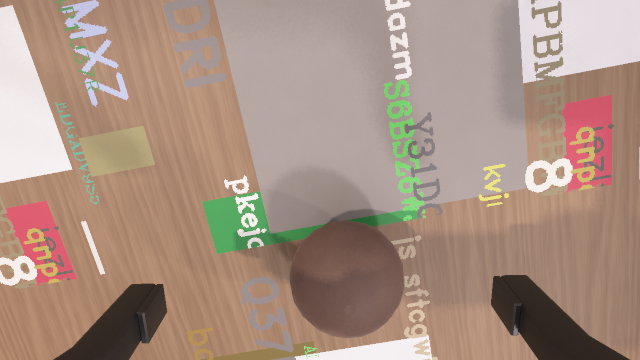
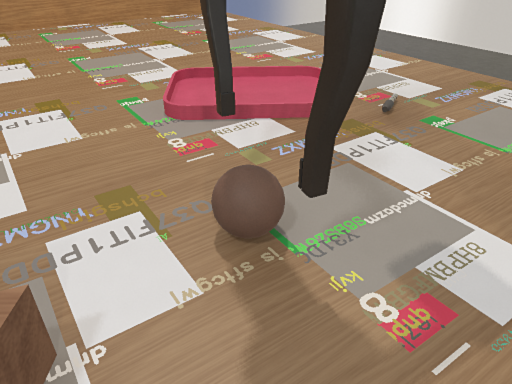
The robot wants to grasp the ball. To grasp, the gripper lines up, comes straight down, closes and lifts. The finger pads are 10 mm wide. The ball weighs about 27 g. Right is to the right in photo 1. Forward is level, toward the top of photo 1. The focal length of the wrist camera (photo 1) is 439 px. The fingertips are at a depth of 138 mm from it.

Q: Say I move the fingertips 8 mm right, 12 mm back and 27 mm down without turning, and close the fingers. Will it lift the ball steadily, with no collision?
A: Yes.

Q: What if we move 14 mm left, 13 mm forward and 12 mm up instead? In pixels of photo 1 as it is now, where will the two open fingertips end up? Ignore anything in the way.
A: (97, 280) and (462, 271)

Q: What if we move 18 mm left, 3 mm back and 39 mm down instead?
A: (153, 252) and (408, 246)
